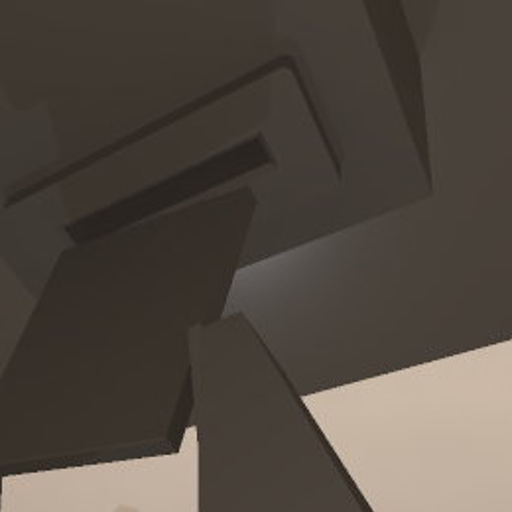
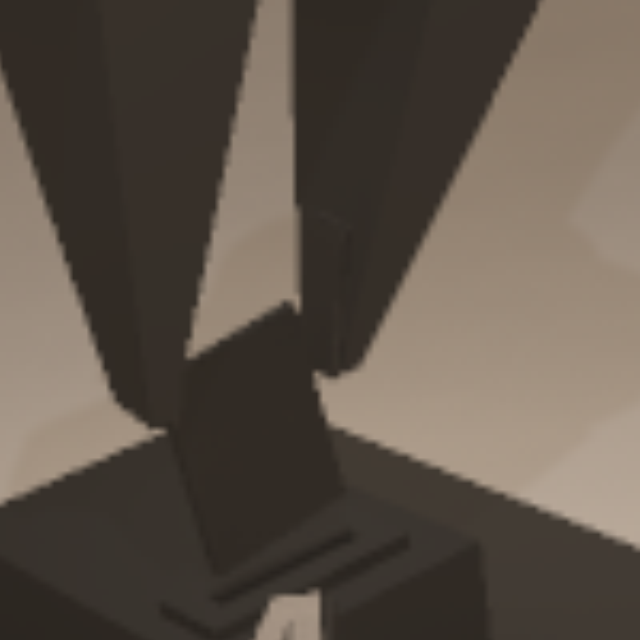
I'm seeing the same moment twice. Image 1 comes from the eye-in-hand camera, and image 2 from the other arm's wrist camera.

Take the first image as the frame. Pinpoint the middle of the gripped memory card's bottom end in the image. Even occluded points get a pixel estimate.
(152, 227)
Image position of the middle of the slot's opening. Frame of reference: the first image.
(159, 200)
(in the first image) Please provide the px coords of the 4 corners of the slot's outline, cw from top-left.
(62, 231), (257, 140), (270, 165), (76, 251)
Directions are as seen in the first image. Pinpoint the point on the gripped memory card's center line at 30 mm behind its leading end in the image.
(63, 445)
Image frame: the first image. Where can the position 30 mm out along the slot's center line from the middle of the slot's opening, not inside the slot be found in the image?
(112, 394)
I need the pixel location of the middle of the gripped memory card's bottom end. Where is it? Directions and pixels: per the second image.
(279, 533)
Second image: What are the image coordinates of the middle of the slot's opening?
(284, 565)
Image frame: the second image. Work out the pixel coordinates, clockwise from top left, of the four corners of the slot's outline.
(209, 595), (344, 529), (357, 535), (222, 602)
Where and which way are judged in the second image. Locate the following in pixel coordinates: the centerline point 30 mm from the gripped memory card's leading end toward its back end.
(228, 353)
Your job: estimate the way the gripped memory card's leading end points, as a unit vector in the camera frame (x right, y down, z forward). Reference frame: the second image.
[0.20, 0.85, 0.49]
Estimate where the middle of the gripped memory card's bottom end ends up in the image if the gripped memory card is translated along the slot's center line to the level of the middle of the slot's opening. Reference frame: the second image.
(284, 564)
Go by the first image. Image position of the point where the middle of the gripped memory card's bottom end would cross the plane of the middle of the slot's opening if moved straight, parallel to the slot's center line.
(159, 199)
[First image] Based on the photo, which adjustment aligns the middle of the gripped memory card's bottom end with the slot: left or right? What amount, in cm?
0.0 cm
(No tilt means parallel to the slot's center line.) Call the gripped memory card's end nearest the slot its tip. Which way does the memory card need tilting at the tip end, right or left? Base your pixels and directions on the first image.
Left
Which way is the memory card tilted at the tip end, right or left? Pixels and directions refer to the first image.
Right
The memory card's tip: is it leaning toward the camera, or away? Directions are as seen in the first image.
toward
